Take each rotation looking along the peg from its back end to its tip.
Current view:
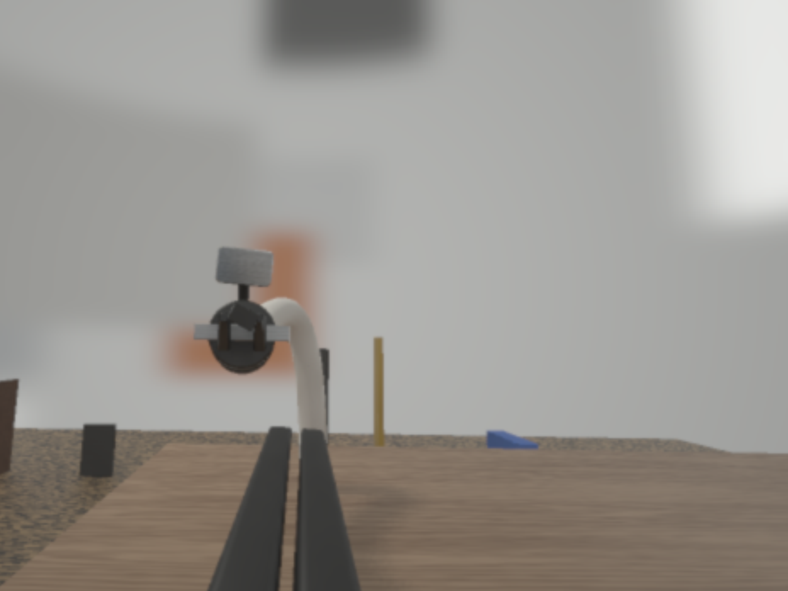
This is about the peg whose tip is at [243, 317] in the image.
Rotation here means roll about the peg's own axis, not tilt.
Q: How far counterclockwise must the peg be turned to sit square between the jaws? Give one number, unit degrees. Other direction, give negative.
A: -27
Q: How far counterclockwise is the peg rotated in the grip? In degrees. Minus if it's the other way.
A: 27
